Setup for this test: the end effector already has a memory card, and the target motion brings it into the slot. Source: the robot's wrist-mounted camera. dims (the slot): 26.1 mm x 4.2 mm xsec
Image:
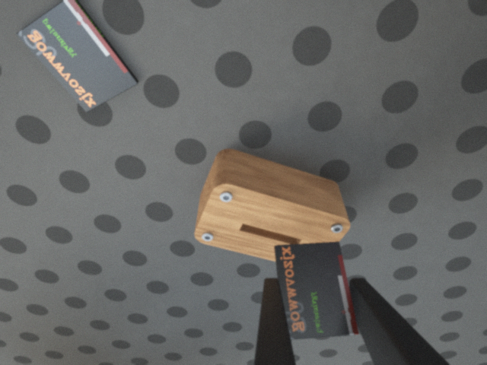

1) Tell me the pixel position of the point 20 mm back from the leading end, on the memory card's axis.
(315, 299)

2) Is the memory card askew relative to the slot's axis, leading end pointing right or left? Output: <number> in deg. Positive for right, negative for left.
-1

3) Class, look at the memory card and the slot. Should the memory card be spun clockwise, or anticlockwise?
clockwise

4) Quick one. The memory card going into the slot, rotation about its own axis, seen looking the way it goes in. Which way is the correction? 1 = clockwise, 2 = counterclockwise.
1

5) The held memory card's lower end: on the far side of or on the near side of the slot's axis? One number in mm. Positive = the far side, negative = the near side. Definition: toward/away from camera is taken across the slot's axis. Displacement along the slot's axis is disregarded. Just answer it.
-5.4

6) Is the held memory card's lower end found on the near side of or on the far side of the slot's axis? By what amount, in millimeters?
5.4 mm to the near side

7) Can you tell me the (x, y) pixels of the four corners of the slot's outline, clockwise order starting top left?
(242, 223), (302, 239), (297, 245), (239, 230)

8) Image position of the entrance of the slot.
(270, 235)

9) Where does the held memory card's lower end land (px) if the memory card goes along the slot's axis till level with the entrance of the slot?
(302, 222)

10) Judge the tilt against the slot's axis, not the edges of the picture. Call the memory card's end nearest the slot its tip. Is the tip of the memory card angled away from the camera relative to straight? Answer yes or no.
no

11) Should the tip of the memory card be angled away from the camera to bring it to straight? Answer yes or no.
yes

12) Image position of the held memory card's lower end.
(306, 244)
